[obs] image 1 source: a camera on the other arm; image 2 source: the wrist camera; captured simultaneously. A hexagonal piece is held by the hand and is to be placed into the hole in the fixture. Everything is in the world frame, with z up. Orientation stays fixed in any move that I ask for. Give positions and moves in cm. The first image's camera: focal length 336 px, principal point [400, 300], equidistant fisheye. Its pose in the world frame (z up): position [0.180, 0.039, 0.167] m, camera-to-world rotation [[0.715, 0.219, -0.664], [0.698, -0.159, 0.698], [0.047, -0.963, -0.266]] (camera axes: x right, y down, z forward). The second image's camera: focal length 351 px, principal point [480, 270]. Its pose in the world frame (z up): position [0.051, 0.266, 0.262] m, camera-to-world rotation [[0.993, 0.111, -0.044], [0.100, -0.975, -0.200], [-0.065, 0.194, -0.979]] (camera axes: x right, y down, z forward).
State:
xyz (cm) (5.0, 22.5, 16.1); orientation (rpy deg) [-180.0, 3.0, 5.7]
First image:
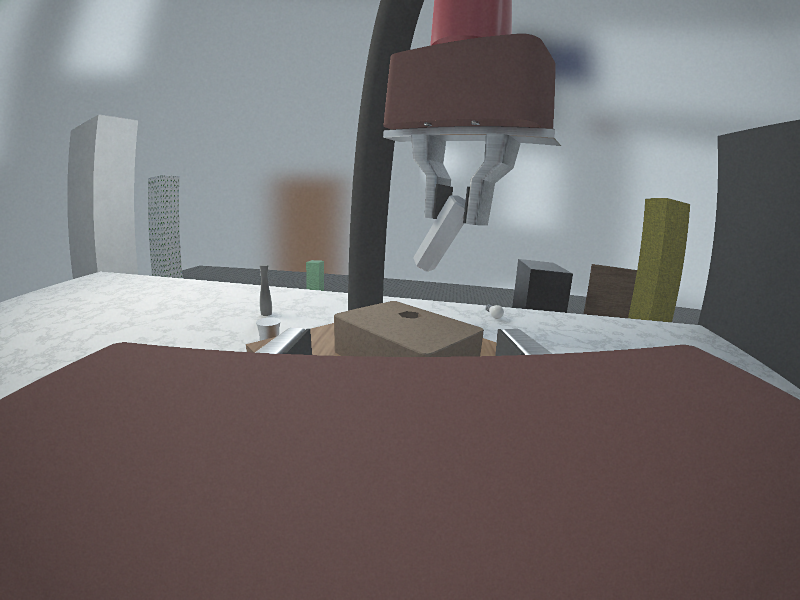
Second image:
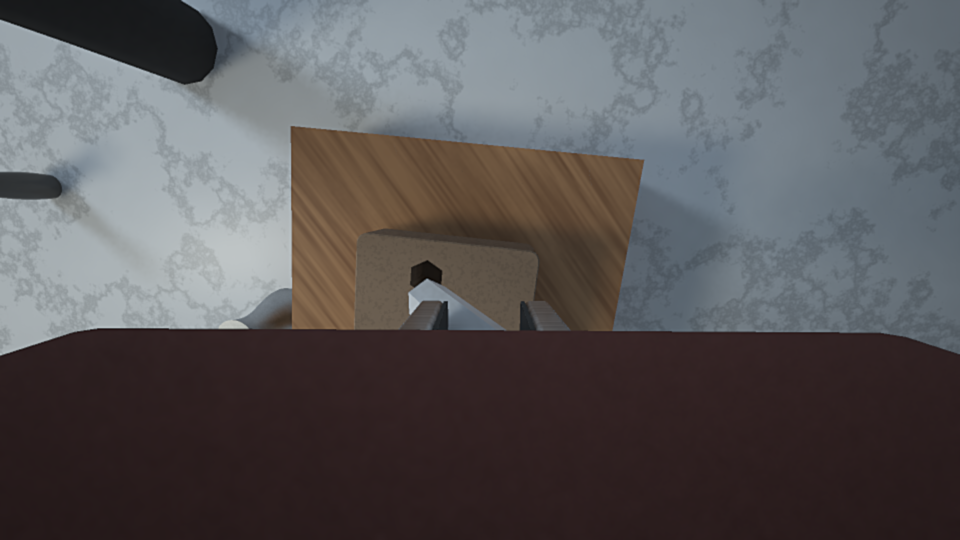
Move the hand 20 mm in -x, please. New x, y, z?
(3.0, 22.5, 16.1)

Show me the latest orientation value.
[-180.0, 3.0, 5.7]
